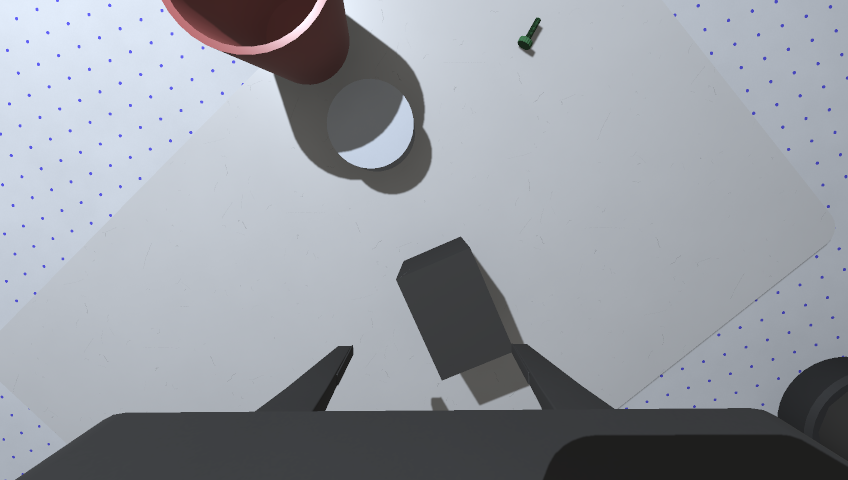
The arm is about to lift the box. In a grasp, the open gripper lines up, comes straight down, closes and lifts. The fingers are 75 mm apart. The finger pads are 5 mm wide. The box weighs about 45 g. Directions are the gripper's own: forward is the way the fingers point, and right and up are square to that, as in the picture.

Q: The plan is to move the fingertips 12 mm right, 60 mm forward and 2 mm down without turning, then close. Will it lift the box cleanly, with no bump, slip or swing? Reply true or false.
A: true

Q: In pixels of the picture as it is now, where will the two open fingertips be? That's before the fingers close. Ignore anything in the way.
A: (392, 312) and (509, 310)

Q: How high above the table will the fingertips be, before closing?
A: 34 mm

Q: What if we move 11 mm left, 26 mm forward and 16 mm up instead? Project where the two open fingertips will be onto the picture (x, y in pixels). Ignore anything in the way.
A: (342, 301) and (480, 300)

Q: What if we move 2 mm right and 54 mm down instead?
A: (361, 453) and (513, 452)

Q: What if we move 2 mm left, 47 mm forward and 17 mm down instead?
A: (367, 343) and (489, 342)

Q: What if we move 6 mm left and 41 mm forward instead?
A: (358, 320) and (485, 318)

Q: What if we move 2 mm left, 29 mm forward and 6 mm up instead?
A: (359, 317) and (495, 315)

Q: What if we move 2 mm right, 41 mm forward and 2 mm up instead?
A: (371, 316) and (498, 315)

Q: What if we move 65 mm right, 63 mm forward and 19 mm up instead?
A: (473, 278) and (590, 277)
